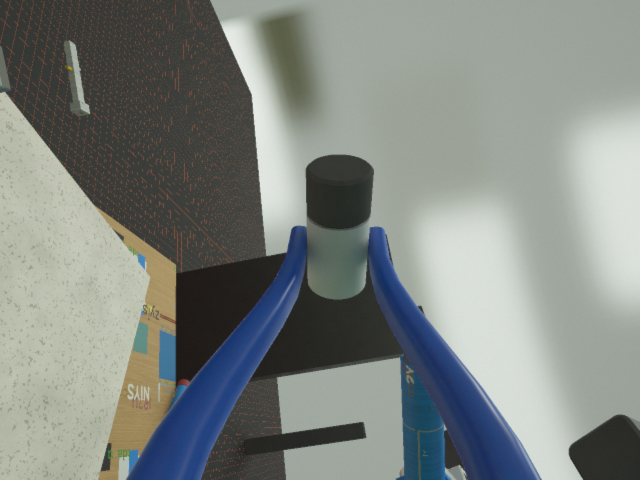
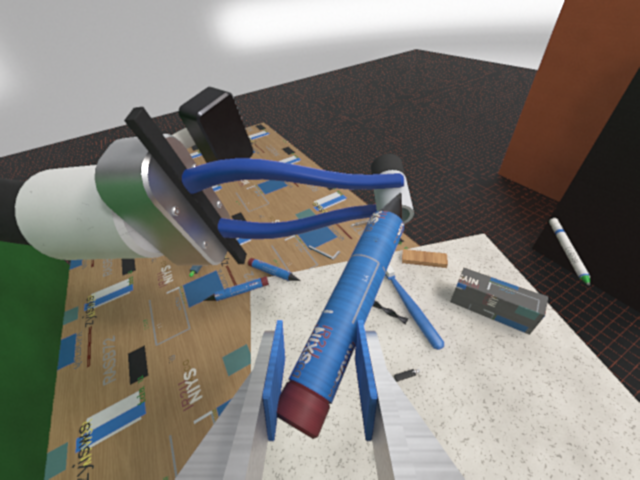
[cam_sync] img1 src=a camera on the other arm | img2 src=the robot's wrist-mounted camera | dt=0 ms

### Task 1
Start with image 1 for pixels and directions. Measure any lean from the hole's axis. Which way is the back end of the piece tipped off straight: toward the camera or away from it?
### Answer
The back end is tipped toward the camera.

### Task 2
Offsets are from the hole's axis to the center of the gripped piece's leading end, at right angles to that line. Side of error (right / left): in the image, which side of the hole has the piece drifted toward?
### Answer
Right

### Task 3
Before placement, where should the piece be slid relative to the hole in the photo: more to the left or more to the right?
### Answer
It should be slid more to the left.

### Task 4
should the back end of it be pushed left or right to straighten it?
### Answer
left

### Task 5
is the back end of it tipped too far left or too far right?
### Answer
right

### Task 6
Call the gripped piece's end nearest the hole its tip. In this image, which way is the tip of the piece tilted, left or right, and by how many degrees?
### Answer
Left, 7.9 degrees
